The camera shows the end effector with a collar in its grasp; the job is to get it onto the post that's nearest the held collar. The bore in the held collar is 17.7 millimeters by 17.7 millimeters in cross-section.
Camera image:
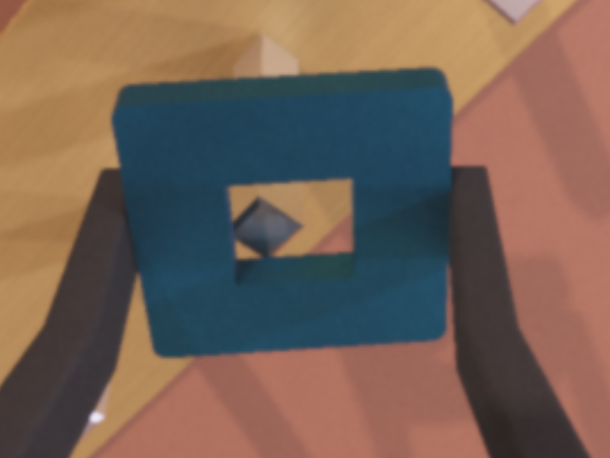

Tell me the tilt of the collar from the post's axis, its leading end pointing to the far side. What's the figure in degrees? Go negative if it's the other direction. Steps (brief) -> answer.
Leading end at (291, 208)
10 mm back along its center line: (292, 250)
If it were straight, that would be at (292, 250)
The difference has a component of 0.0 px to the far side
At about 5.65 px/mm, that's 0.0 / 5.65 = 0.0 mm
Its tail end leans asin(0.0 / 10) = 0° that way
Answer: 0

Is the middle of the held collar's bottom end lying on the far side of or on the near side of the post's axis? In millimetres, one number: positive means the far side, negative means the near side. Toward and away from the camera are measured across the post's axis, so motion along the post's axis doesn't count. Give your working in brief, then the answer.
Leading end at (291, 208), post at (262, 233)
Gap along the axis ≈ 1.8 mm
Pushed straight on, it lands at (291, 201)
Its miss has a component of 31.9 px to the near side
Scale that way ≈ 5.32 px/mm
Offset = 31.9 / 5.32 = 6.0 mm
Answer: -6.0

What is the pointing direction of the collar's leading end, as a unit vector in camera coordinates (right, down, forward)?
[-0.06, -0.51, 0.86]

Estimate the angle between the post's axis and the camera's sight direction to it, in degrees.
38°

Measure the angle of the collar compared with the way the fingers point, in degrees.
15°

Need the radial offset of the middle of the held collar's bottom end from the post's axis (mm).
7.4 mm
